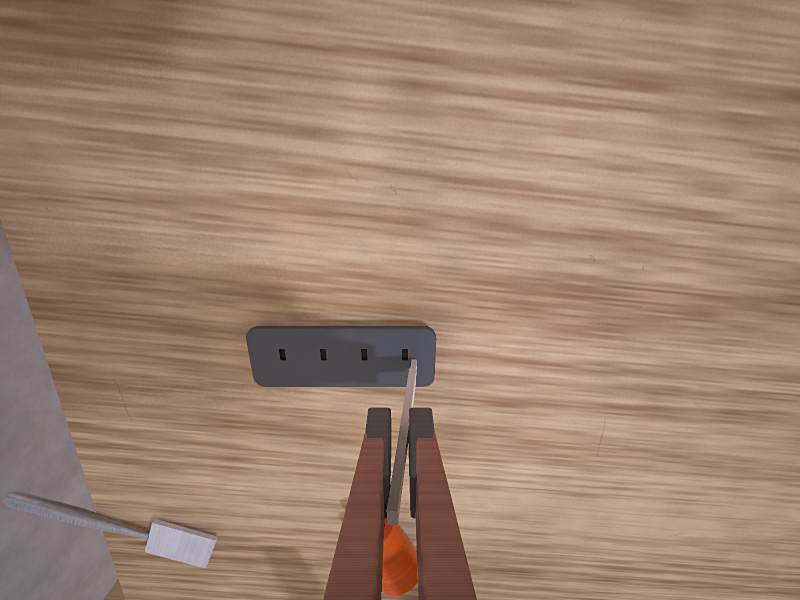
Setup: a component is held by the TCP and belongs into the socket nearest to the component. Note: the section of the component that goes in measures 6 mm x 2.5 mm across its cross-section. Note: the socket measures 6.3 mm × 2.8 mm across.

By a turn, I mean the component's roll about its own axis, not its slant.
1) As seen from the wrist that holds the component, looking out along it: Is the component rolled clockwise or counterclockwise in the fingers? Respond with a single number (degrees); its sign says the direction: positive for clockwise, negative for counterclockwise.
-1
